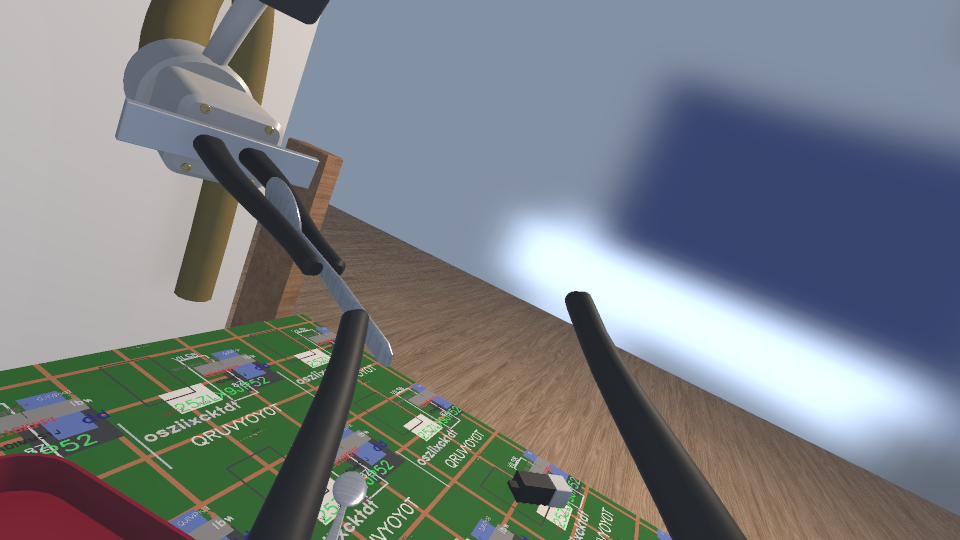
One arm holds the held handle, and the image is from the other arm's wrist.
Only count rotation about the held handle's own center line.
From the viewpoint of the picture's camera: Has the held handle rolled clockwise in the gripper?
No
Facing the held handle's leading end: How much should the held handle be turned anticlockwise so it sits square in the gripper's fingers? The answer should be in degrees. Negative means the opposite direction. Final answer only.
-15
